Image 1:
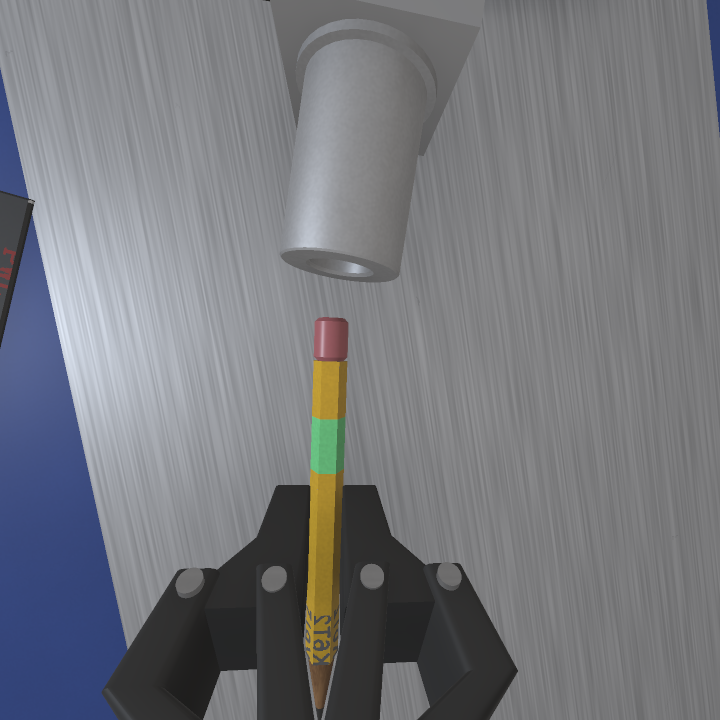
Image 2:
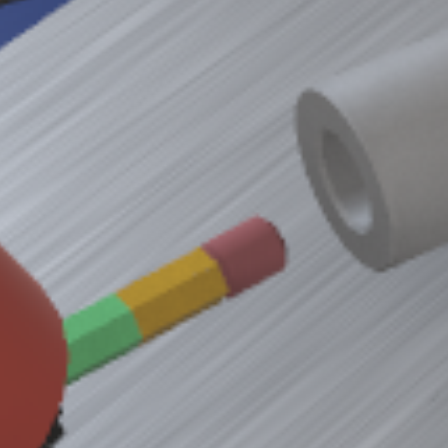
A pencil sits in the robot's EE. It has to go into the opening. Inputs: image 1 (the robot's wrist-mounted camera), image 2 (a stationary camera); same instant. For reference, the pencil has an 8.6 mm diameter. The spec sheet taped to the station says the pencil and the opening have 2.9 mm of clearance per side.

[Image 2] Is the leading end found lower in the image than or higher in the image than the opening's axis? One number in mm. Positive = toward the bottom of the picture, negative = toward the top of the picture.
3.9

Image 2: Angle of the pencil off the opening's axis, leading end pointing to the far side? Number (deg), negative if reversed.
5

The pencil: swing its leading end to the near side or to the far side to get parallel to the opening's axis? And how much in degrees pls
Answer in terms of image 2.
5 deg to the near side

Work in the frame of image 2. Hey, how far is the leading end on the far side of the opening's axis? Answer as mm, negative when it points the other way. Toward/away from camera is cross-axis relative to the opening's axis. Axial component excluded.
4.2

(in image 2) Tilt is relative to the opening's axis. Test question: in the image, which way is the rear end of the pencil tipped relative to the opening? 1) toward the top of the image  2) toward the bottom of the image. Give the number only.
2

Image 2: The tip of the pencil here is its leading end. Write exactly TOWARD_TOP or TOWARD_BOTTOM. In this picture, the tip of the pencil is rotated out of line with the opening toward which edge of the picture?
TOWARD_TOP
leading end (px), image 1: (331,318)
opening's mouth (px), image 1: (339,268)
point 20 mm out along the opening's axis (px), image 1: (327,353)
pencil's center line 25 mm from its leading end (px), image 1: (328,416)
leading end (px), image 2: (273,240)
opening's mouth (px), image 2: (342,181)
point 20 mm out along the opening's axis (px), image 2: (216,234)
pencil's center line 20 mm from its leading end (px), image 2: (155,304)
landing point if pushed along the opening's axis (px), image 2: (344,210)
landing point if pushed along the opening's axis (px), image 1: (338,273)
